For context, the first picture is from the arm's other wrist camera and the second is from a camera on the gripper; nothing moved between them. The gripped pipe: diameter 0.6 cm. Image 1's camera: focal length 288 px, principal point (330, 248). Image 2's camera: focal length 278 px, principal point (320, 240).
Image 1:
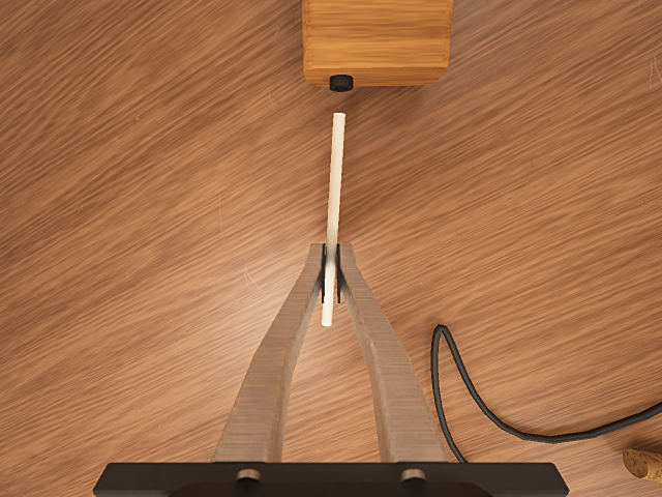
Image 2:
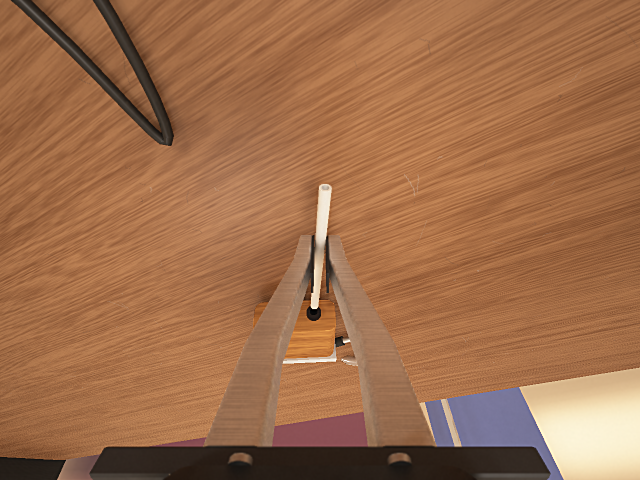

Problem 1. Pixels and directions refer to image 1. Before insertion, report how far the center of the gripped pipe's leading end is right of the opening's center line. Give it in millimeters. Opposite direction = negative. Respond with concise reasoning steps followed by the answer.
Leading end at (339, 114), opening at (341, 88)
Gap along the axis ≈ 12.4 mm
Pushed straight in, it lands at (339, 87)
Its miss has a component of 1.5 px left
Scale that way ≈ 1.98 px/mm
Offset = 1.5 / 1.98 = 0.8 mm
Final answer: -0.8

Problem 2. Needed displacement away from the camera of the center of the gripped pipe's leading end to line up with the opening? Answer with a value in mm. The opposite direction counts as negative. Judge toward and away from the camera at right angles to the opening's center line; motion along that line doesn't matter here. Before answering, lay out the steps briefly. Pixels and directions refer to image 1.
Image 1: leading end at (339, 114), opening at (341, 88)
Image 2: leading end at (314, 305), opening at (313, 311)
Let g be the gap along the axis, d the offset away from image 1's camera, and s the offset to the right in image 1
s ≈ -0.8 mm
In image 1 it looks 11.5 mm out along the axis: 0.96 g + 0.26 d = 11.5
In image 2 it looks 4.4 mm out along the axis: 0.47 g + 0.88 d + 0.01 s = 4.4
Solving: g = 12.4 mm, d = -1.6 mm
Final answer: 1.6

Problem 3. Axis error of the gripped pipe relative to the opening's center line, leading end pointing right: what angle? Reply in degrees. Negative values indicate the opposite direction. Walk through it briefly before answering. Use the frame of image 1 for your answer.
Leading end at (339, 114)
50 mm back along its center line: (333, 212)
If it were straight, that would be at (338, 212)
The difference has a component of 5.3 px left
At about 1.81 px/mm, that's 5.3 / 1.81 = 2.9 mm
Its rear end leans asin(2.9 / 50) = 3° that way, so its leading end points right
Final answer: 3

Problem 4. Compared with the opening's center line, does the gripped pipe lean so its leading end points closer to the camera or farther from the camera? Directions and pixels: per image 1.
Farther
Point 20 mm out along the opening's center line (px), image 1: (340, 130)
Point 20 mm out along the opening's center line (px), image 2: (313, 298)
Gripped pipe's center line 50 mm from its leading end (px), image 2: (317, 269)
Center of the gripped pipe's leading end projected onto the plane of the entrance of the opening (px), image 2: (314, 313)
